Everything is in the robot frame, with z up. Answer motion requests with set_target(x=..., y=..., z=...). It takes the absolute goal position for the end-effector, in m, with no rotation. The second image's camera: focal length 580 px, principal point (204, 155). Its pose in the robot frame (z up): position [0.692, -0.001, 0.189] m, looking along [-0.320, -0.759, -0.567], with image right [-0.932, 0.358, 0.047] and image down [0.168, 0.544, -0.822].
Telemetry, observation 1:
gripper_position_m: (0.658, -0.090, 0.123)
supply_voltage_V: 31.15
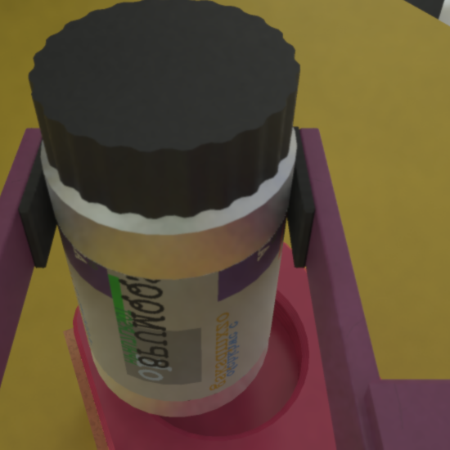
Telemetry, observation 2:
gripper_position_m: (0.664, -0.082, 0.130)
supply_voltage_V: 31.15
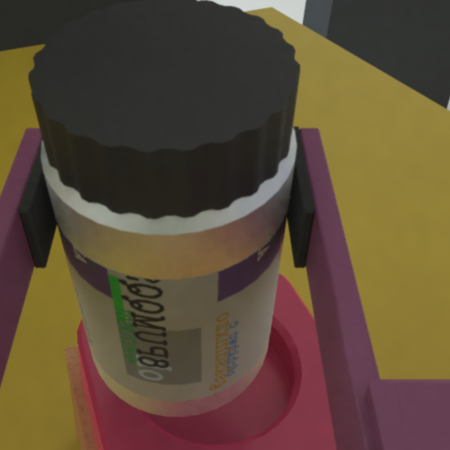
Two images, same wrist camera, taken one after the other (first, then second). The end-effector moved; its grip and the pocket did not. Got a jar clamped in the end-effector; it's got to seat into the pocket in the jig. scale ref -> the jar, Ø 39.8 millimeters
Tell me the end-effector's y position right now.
-0.082 m
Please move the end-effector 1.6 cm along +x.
set_target(x=0.680, y=-0.082, z=0.130)
